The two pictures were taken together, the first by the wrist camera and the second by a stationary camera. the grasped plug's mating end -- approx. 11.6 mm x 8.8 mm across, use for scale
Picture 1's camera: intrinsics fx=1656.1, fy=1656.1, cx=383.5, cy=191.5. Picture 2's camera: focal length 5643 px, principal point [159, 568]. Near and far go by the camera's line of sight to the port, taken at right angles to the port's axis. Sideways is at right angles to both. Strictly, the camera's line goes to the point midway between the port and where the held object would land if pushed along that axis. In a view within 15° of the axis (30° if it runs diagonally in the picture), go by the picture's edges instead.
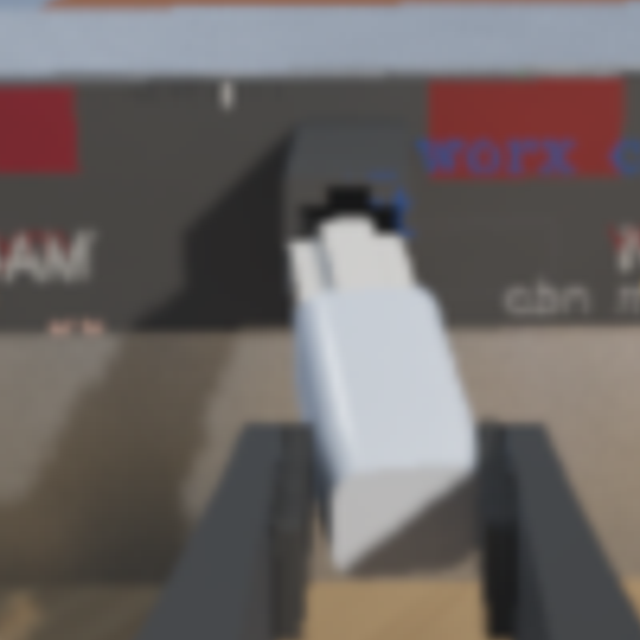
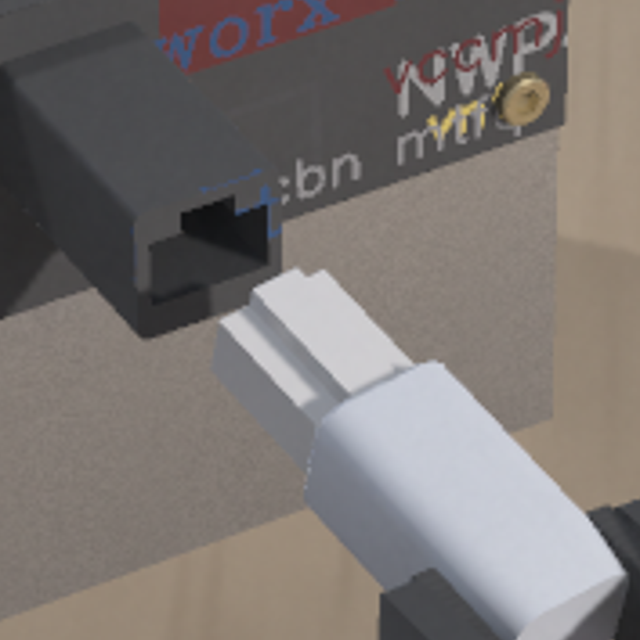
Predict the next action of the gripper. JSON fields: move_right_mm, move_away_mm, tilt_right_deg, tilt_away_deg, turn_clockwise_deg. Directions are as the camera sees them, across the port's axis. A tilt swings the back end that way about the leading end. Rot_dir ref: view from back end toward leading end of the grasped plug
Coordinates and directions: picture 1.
{"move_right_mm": 0.2, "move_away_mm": 0.0, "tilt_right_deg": -10, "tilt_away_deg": -13, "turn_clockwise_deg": -1}
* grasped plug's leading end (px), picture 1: [345, 264]
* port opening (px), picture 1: [349, 234]
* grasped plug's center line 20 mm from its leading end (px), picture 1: [370, 372]
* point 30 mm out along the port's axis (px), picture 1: [341, 327]
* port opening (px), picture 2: [209, 255]
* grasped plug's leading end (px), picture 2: [265, 317]
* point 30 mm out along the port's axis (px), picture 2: [378, 436]
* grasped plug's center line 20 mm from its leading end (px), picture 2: [405, 467]
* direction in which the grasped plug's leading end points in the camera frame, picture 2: [-0.59, -0.67, 0.45]
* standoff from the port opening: 10.6 mm
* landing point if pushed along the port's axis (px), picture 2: [207, 255]
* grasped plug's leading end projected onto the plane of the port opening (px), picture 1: [347, 234]

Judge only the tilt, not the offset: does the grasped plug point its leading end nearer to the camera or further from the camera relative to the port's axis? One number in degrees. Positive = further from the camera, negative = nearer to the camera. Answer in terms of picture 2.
-16

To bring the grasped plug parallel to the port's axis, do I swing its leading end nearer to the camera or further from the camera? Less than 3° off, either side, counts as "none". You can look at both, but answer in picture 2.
further
